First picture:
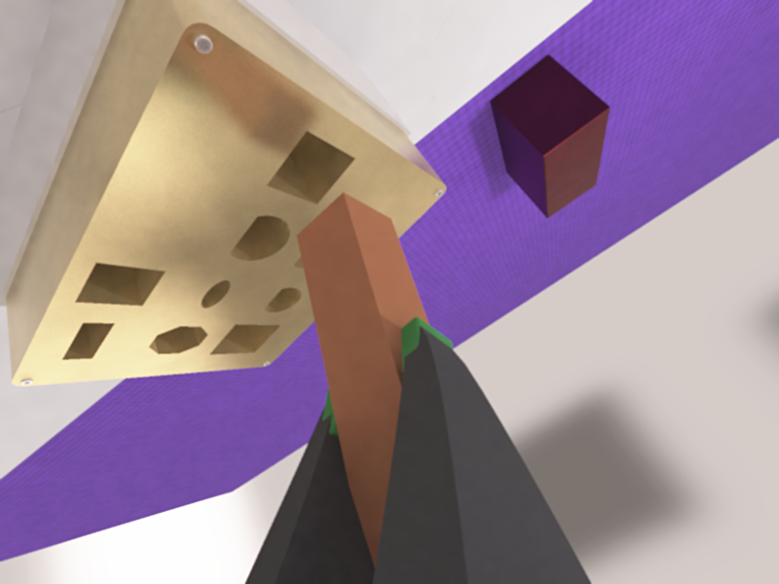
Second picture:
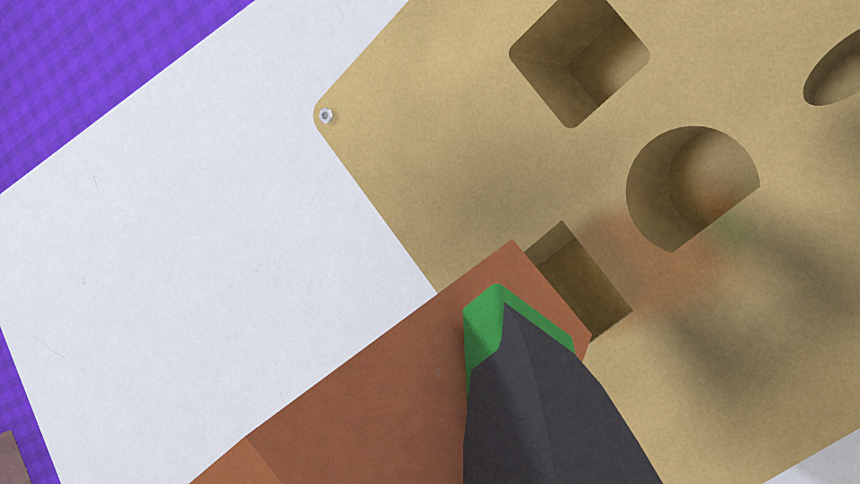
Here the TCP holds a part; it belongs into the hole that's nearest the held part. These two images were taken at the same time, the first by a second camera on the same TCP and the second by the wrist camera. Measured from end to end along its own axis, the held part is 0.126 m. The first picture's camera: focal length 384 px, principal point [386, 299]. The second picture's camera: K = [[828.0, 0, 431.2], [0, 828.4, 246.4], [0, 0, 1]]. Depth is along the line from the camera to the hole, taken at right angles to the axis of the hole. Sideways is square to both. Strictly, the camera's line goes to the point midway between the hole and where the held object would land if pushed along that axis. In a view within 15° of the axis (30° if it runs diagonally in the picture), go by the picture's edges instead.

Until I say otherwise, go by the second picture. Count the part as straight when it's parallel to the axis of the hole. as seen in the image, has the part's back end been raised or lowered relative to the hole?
it's been lowered.

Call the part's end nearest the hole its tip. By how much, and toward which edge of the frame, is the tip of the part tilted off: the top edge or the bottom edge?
7° toward the top edge

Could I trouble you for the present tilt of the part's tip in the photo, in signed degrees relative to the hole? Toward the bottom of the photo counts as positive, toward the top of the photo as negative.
-7°

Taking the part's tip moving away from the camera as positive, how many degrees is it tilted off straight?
10°

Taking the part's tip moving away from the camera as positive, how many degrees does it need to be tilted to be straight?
-10°
